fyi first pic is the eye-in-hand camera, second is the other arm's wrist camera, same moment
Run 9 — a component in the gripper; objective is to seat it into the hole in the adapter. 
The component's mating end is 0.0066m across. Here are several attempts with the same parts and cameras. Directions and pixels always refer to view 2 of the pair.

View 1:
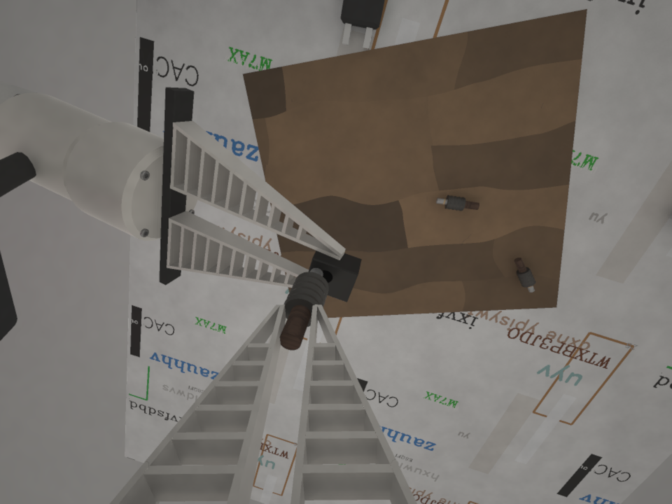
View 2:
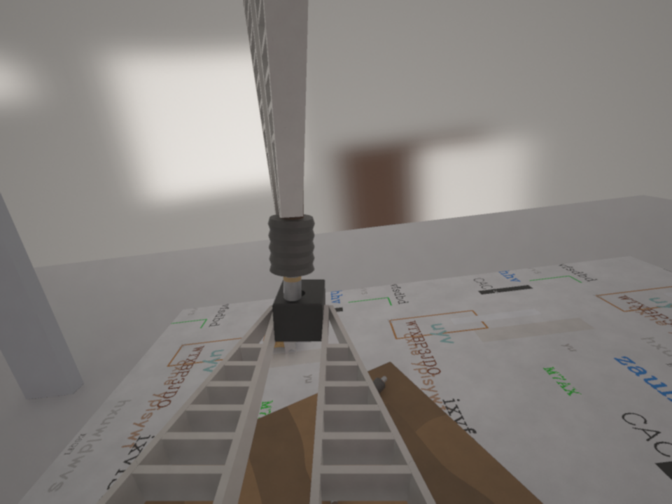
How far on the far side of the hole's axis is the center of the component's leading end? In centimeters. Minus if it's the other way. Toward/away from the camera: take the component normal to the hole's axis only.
-0.45
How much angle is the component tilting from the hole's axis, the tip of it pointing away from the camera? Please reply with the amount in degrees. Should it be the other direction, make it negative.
-1
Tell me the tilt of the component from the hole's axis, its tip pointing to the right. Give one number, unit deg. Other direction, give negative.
-2
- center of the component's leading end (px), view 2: x=292, y=297

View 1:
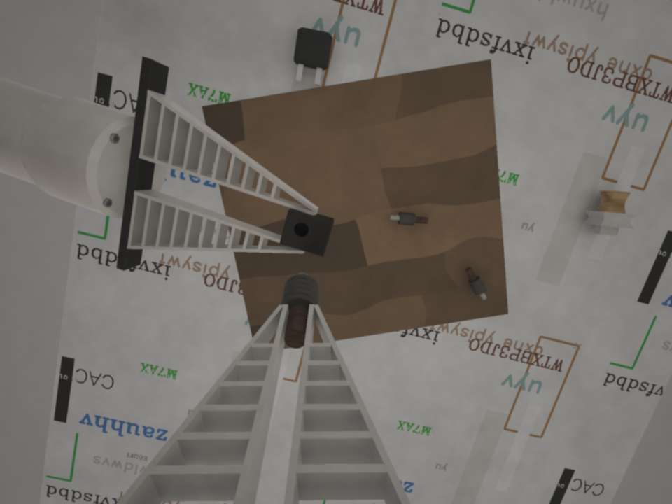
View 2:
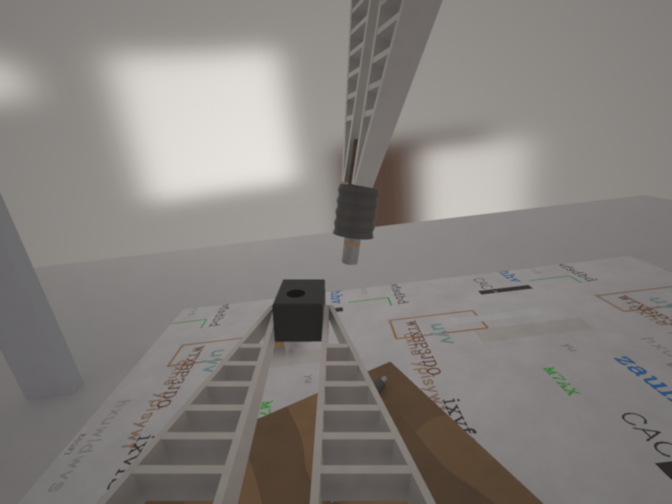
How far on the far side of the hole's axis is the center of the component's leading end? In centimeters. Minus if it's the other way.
+0.67
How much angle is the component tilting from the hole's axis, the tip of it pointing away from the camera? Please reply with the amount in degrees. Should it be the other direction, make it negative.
-5
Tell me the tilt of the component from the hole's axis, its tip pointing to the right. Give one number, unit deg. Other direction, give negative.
-7
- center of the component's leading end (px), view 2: x=349, y=262

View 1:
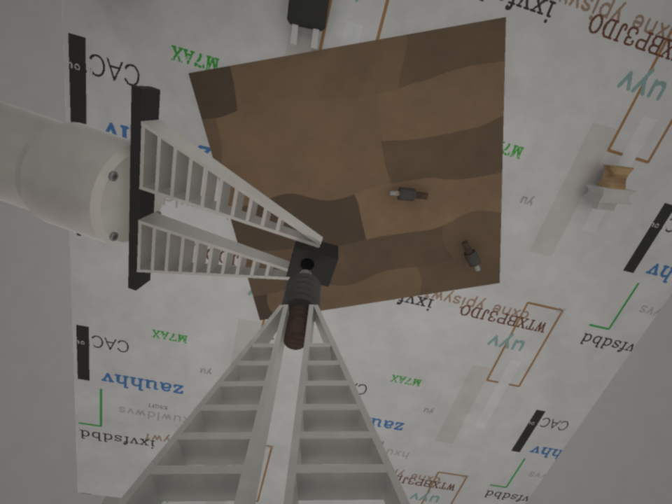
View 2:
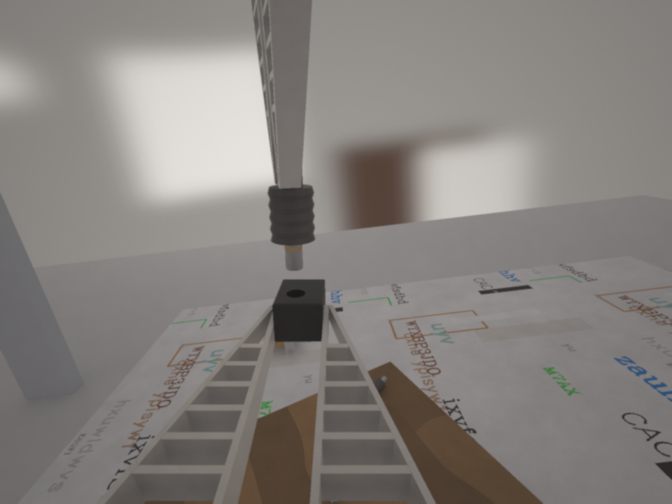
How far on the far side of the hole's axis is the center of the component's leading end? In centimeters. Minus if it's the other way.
0.00
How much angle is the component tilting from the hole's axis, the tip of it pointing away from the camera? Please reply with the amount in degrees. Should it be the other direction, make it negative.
0
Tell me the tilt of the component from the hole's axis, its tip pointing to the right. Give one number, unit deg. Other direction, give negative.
0
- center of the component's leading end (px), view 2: x=294, y=268

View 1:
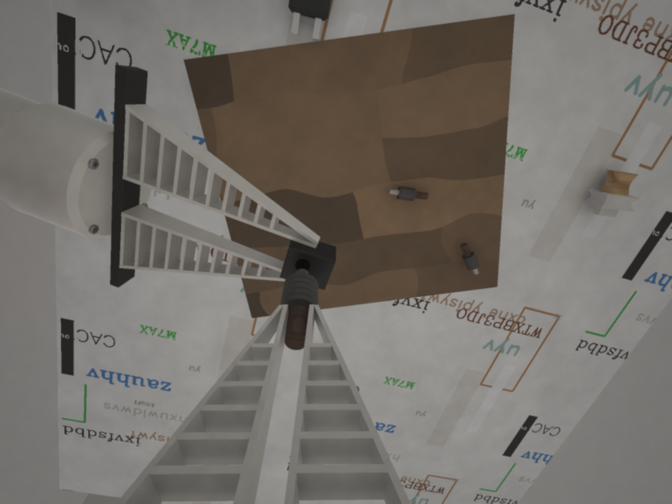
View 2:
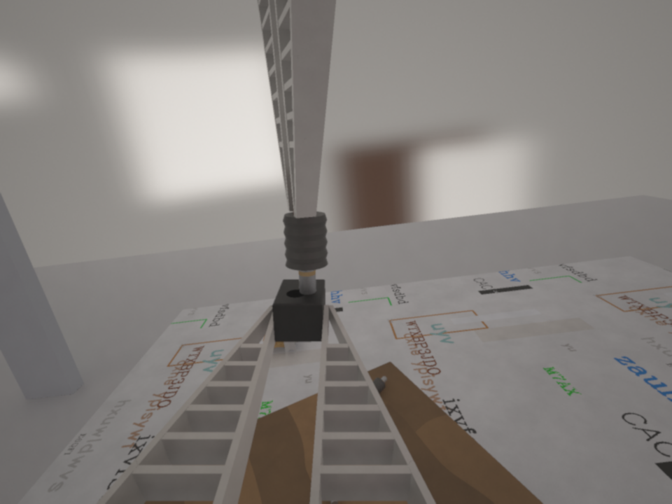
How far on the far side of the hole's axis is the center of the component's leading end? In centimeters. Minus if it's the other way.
+0.06
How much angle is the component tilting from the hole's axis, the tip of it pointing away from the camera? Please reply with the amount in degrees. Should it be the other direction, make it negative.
-2
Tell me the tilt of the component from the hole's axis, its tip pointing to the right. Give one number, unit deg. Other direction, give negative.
0
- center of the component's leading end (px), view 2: x=307, y=291
